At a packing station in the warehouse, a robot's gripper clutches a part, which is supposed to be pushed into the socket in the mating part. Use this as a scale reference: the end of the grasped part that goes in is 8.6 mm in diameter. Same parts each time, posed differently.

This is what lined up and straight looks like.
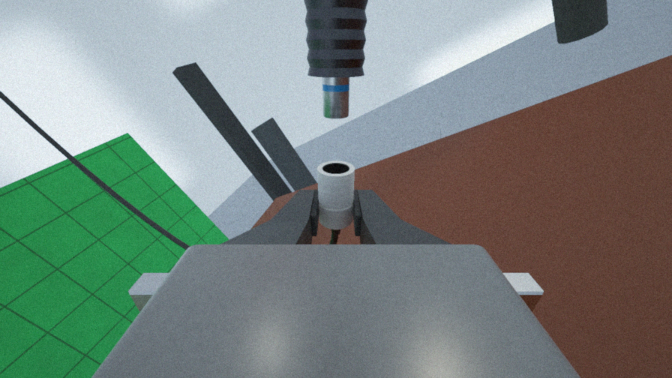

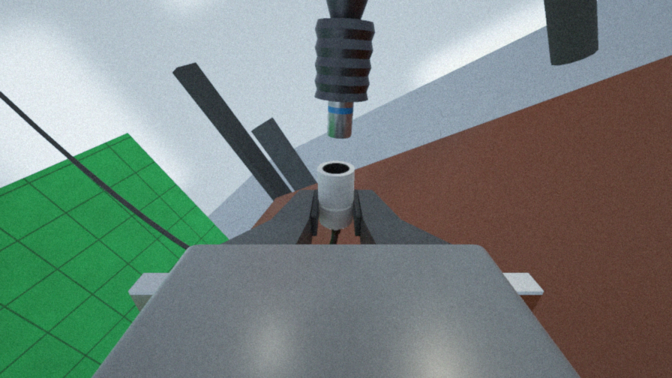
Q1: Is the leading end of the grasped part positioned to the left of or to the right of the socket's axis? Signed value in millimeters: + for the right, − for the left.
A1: 1.1
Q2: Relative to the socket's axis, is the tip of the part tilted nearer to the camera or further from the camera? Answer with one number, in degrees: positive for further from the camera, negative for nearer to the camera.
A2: -1
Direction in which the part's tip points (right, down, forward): [-0.05, 0.88, 0.47]
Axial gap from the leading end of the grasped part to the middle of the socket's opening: 12.2 mm

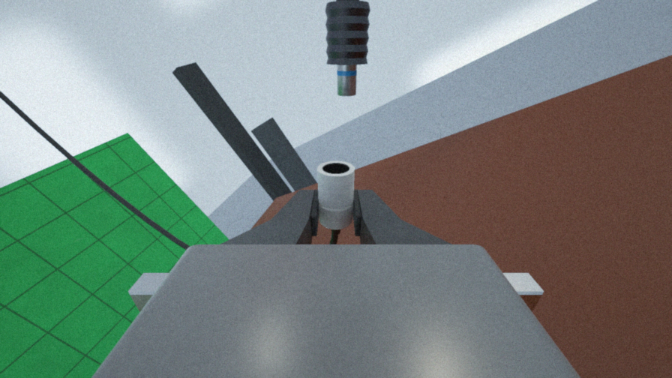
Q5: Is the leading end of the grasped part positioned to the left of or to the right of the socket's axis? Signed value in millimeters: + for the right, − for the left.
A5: 4.0
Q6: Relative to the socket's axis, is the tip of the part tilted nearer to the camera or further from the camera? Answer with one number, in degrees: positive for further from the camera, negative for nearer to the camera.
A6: 1
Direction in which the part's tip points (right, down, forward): [0.01, 0.87, 0.49]
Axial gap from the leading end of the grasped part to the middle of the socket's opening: 20.6 mm

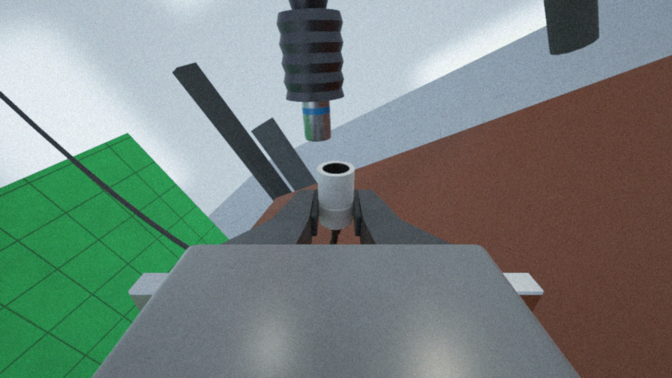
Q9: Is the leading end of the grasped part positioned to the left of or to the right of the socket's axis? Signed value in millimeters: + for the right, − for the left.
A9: -6.0
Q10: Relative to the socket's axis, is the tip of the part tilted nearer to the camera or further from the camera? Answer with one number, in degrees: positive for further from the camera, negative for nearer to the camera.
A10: -1
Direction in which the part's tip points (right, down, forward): [0.04, 0.88, 0.48]
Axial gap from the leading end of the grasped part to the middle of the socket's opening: 13.5 mm

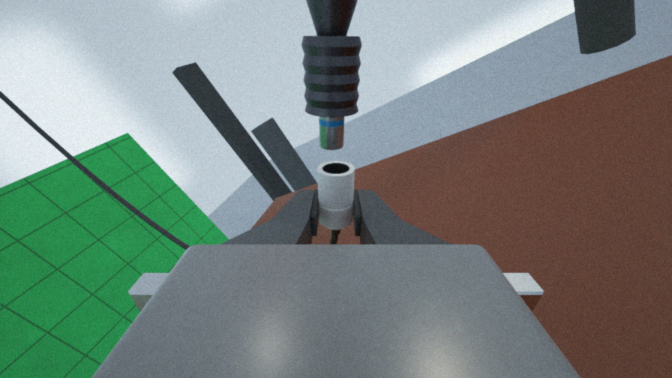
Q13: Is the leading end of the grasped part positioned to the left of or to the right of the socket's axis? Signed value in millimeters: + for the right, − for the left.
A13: -1.6
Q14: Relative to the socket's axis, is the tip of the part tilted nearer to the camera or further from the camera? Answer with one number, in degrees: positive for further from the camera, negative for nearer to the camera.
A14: 3
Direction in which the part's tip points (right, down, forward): [-0.01, 0.85, 0.53]
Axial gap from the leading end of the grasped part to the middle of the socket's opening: 8.5 mm

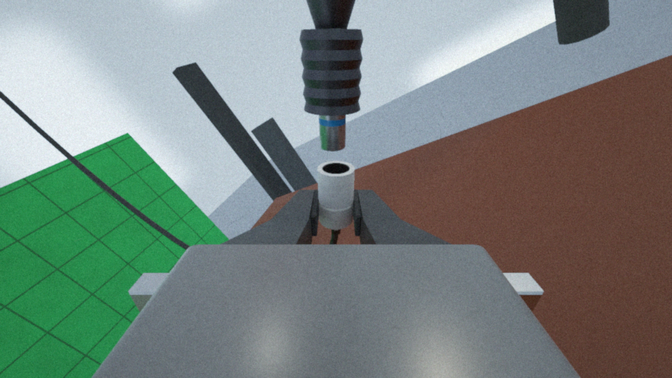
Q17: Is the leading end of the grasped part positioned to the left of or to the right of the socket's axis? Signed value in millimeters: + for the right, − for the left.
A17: -1.1
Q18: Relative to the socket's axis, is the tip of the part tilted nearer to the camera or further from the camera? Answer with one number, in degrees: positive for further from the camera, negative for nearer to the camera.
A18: 2
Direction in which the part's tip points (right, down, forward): [0.00, 0.86, 0.51]
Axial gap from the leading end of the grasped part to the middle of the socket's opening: 9.8 mm

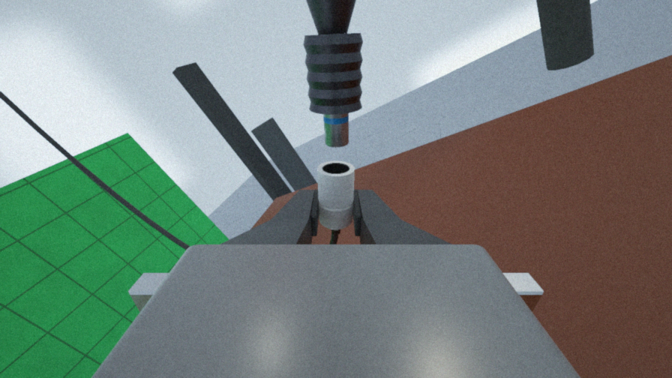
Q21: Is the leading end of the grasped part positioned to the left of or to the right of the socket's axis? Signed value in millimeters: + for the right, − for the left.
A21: 0.4
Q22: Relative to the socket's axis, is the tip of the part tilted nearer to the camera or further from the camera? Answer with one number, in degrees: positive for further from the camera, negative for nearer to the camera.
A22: 3
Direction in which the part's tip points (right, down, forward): [0.04, 0.85, 0.52]
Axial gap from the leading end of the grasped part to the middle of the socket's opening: 9.1 mm

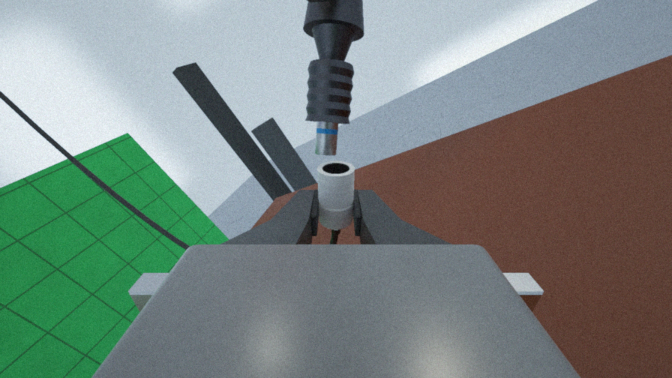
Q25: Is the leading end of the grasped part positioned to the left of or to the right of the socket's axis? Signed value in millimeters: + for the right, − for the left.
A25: -4.0
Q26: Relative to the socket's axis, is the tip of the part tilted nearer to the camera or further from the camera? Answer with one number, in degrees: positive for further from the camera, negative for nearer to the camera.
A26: -16
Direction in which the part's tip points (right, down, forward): [-0.08, 0.97, 0.22]
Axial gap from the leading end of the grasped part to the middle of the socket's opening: 1.3 mm
